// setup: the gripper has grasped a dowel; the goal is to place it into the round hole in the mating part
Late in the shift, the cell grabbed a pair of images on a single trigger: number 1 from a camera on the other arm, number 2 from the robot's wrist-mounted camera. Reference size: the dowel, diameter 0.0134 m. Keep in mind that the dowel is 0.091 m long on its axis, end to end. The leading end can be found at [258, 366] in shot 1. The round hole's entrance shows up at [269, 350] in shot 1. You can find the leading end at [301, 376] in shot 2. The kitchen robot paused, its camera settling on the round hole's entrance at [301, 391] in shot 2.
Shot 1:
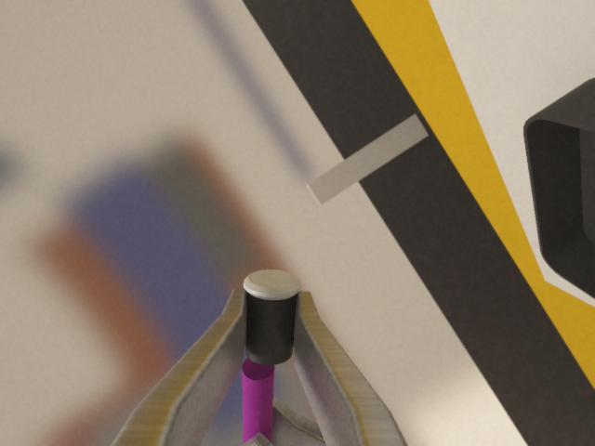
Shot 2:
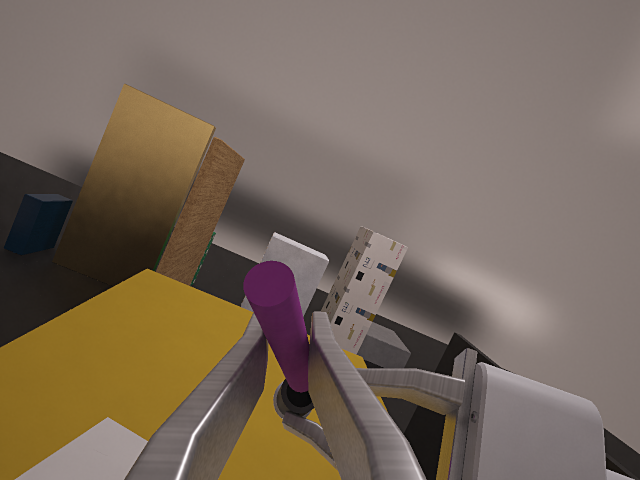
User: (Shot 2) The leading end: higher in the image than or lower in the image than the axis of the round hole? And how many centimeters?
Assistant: 0.48 cm higher
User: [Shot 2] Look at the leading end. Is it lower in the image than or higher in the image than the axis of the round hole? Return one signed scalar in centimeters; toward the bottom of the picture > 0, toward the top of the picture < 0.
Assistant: -0.48
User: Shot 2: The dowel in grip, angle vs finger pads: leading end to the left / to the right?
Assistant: Right
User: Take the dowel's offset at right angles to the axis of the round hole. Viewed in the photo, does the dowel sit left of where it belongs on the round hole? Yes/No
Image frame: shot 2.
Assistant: Yes
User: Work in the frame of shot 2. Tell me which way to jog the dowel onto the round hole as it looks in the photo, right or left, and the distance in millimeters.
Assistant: Right, 1.1 millimeters
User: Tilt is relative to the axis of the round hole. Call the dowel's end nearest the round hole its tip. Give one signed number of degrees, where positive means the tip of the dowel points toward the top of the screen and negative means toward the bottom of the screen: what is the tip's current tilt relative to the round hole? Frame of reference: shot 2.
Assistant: -4
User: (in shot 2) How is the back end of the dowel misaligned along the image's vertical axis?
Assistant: Tilted up
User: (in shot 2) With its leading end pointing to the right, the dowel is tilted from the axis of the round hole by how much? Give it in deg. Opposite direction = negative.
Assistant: +13
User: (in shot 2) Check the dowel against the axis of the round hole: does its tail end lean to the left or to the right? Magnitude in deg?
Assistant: 13° left
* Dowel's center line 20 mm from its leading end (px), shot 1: [257, 399]
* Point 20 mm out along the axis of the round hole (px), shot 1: [266, 393]
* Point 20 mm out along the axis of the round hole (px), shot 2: [307, 384]
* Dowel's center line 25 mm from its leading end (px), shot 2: [295, 360]
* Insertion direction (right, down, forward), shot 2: [-0.18, 0.50, 0.85]
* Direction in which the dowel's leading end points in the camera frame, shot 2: [0.06, 0.57, 0.82]
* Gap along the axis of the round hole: 0.93 cm
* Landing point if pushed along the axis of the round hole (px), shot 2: [298, 380]
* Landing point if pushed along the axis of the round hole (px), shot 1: [259, 346]
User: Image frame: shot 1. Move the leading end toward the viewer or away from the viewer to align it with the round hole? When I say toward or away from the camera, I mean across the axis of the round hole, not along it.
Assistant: Toward
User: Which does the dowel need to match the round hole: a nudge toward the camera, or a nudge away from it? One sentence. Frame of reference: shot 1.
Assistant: It needs a nudge toward the camera.
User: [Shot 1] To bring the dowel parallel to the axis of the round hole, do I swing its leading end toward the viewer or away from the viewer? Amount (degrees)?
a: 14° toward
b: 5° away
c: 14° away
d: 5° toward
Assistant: c
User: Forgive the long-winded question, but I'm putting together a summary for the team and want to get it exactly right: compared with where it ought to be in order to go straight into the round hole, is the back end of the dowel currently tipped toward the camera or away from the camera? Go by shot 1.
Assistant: Away
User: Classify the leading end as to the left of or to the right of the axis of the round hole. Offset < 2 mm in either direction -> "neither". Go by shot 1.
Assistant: Left
